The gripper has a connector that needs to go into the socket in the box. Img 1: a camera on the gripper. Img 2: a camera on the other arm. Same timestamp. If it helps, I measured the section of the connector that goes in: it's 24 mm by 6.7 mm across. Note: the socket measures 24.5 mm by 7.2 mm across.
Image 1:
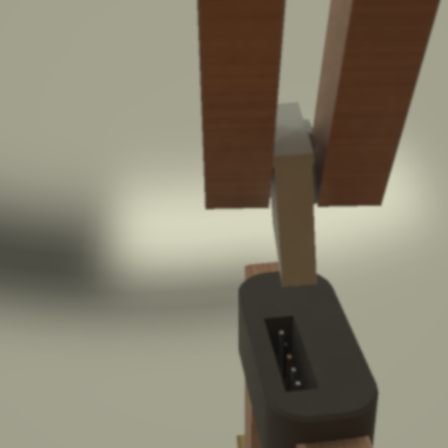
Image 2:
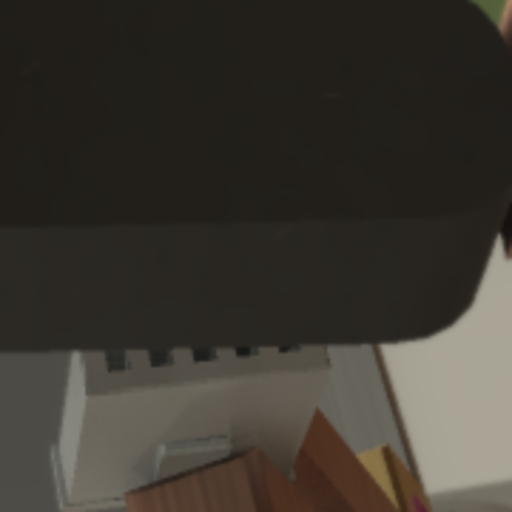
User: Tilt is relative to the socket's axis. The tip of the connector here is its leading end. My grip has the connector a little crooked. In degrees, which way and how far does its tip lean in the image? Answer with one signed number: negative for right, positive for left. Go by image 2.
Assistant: -3°
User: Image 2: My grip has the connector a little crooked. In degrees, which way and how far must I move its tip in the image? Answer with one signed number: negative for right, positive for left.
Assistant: 3°
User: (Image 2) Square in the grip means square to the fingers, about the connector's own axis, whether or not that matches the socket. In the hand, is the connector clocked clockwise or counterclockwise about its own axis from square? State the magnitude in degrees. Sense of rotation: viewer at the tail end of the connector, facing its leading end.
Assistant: 0°
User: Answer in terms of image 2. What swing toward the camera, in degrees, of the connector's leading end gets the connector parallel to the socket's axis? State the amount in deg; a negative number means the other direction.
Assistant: -3
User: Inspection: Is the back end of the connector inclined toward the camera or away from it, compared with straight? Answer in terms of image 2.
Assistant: The back end is inclined 3° away from the camera.
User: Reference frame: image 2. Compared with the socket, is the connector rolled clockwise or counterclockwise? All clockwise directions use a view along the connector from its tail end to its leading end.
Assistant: Clockwise
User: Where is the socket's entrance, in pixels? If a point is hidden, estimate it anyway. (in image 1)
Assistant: (289,351)
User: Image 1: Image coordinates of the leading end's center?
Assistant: (293,253)
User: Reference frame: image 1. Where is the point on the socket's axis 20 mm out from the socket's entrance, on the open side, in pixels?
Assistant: (292,276)
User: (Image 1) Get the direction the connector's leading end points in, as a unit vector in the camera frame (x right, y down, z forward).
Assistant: [0.09, 0.90, 0.43]
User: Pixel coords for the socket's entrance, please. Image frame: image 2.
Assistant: (226,191)
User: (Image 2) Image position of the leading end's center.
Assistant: (203,350)
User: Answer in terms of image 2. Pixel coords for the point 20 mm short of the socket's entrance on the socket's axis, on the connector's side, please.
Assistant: (206,317)
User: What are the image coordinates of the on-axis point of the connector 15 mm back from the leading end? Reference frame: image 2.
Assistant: (185,418)
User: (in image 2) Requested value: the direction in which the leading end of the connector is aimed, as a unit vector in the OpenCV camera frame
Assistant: [0.03, -0.54, -0.84]
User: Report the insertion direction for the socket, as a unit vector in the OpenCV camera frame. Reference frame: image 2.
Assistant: [-0.01, -0.60, -0.80]
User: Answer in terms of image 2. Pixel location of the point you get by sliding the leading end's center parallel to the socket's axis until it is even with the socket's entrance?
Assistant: (227,191)
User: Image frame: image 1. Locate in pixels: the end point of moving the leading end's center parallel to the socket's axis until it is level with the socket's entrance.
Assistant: (289,351)
